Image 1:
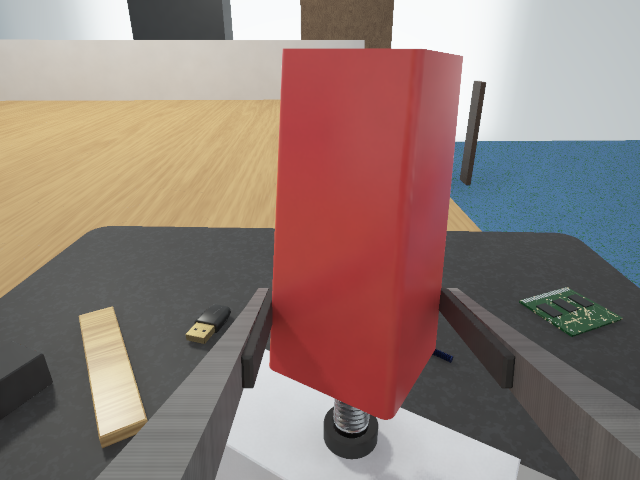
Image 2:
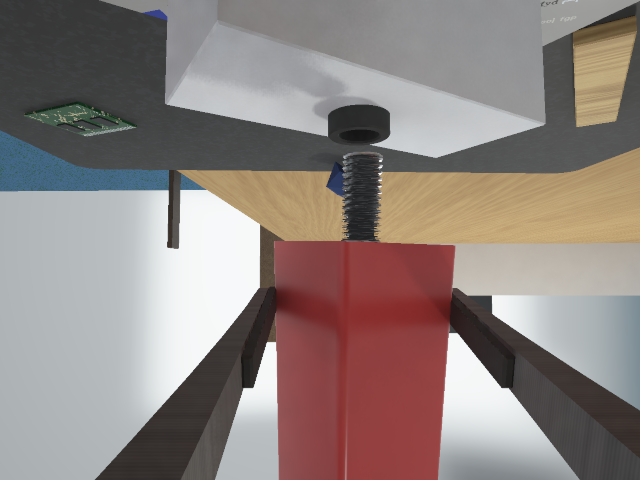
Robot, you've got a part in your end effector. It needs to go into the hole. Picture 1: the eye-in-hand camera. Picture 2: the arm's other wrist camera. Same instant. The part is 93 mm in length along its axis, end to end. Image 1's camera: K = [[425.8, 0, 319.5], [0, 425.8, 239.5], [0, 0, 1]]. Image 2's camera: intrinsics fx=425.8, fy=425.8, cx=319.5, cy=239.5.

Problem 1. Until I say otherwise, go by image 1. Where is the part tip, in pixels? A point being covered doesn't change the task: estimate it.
(351, 420)

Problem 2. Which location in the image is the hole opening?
(350, 422)

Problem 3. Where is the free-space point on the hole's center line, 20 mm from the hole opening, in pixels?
(353, 368)

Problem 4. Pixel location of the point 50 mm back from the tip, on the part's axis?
(362, 253)

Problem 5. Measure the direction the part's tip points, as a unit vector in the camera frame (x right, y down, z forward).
[-0.03, 0.93, 0.37]

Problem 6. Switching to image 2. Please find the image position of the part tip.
(362, 155)

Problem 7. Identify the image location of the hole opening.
(358, 136)

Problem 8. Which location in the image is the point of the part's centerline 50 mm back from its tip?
(357, 359)

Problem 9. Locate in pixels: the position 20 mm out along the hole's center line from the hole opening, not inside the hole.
(359, 213)

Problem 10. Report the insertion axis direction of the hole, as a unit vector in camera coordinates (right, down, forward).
[0.00, -1.00, 0.08]

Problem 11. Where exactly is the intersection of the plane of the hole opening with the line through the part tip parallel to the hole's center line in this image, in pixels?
(362, 130)

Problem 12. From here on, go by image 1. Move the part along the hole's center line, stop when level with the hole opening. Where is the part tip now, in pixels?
(350, 436)

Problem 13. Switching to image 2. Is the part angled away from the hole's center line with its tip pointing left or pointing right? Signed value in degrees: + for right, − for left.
2

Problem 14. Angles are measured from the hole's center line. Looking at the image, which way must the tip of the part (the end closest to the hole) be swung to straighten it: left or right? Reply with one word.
left

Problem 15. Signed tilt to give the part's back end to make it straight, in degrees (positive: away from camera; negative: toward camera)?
-3°

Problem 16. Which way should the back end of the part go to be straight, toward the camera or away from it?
Toward the camera, by 3°.

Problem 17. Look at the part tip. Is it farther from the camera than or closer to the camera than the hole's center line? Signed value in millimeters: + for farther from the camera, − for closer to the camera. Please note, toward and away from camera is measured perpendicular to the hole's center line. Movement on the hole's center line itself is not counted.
-4.9

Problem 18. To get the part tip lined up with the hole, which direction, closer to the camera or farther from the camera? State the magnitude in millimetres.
Farther, 4.9 mm
